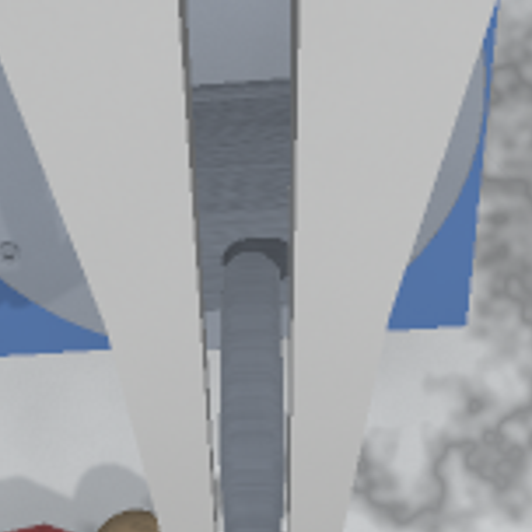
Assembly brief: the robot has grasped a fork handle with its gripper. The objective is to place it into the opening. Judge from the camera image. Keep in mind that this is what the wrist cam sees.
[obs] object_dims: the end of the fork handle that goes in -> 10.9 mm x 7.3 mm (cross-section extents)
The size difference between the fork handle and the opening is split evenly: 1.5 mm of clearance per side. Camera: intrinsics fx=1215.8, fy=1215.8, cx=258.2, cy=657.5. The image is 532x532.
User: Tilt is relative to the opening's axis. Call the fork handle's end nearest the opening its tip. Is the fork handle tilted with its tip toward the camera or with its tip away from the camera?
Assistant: It's tilted 2° with its tip away from the camera.
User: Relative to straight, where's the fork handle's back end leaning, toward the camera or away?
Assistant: It's leaning toward the camera.
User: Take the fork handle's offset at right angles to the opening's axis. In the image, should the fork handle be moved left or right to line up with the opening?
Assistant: Right
